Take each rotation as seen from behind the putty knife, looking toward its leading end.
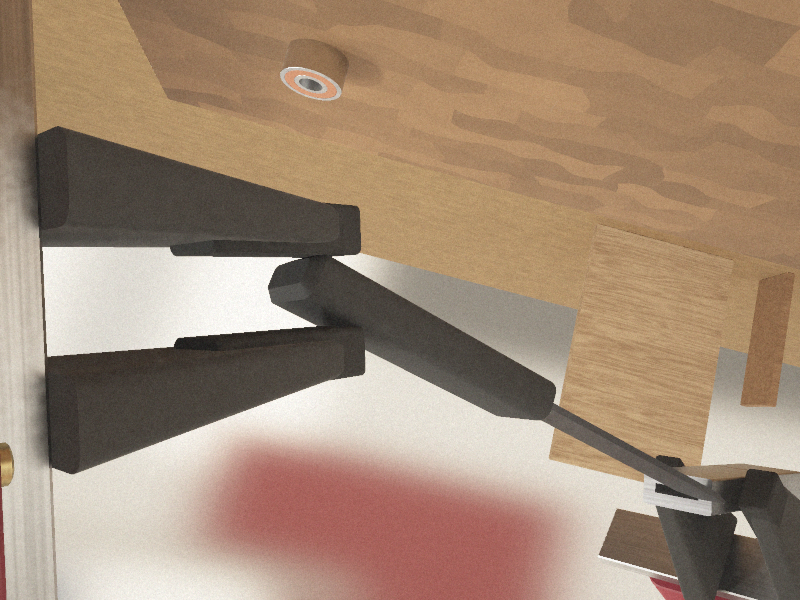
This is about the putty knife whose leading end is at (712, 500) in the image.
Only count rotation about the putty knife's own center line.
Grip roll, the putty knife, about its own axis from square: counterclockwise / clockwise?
Counterclockwise
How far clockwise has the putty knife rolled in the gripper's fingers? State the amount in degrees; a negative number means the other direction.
-4
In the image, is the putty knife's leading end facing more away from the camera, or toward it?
Away
